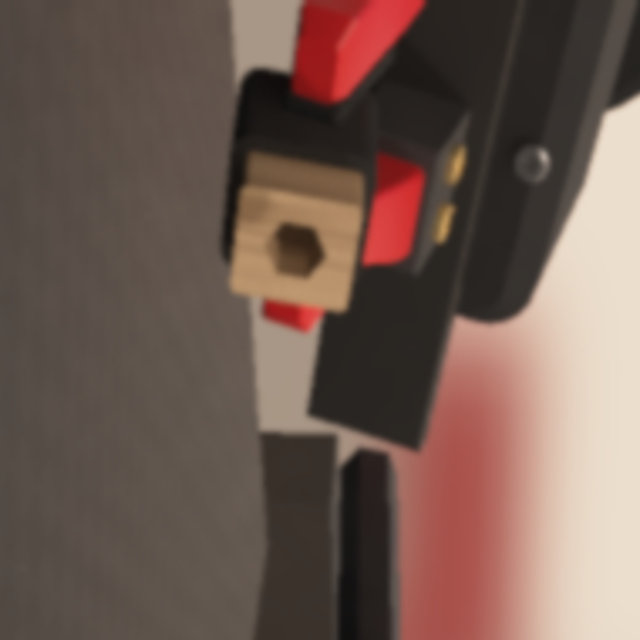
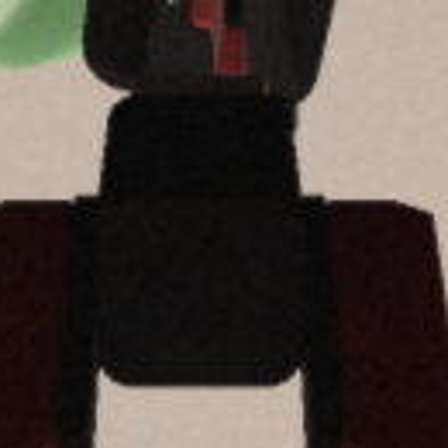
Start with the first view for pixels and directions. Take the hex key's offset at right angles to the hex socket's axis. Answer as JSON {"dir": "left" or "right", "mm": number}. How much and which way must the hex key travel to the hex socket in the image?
{"dir": "left", "mm": 7}
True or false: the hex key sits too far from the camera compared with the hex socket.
True
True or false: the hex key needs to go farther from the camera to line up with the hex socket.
False
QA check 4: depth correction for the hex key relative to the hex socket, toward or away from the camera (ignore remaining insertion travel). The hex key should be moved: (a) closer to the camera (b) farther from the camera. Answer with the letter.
a
